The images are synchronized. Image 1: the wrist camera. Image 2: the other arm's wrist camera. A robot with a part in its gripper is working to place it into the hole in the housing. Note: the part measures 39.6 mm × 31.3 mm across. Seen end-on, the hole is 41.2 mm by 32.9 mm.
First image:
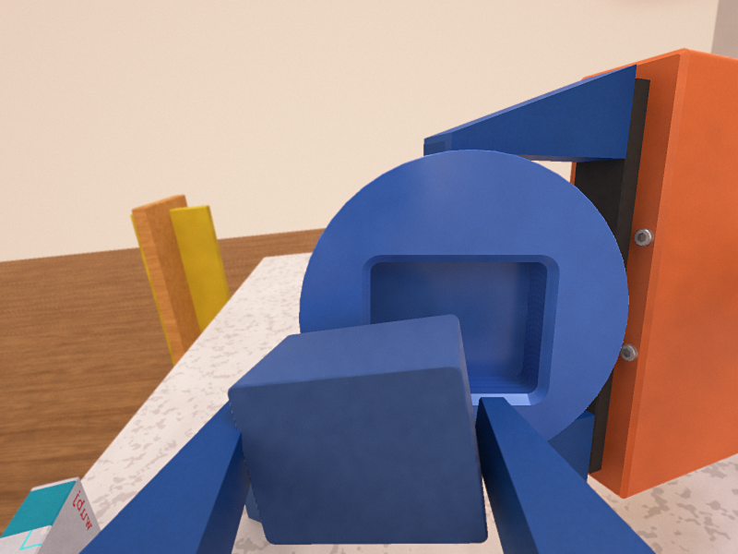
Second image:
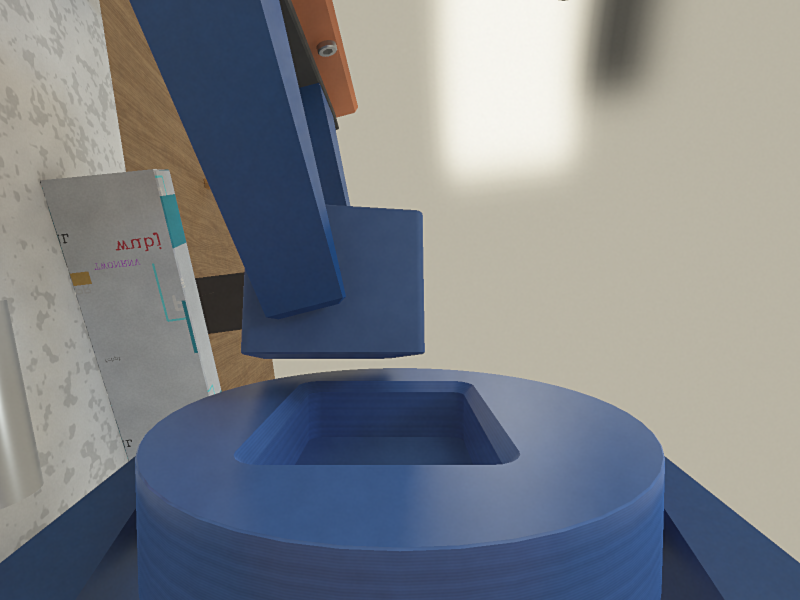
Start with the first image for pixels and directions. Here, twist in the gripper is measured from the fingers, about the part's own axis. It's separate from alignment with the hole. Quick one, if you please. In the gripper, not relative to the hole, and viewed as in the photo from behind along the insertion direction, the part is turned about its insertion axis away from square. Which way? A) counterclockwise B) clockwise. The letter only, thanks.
A
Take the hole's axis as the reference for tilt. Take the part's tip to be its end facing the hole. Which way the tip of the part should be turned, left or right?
It should be turned to the left.
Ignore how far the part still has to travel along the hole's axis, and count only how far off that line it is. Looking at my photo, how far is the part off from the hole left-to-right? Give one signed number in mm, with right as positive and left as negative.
-21 mm
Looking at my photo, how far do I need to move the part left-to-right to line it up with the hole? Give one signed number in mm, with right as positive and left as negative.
+21 mm
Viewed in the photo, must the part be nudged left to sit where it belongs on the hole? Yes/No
No
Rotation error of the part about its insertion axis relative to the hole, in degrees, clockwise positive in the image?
-11
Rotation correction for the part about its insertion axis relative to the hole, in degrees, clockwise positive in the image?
+11
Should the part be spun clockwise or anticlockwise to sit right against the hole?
clockwise
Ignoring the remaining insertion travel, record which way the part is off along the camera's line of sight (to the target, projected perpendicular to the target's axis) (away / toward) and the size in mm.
Away, 5 mm
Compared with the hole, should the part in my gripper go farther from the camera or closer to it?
It should go closer to the camera.
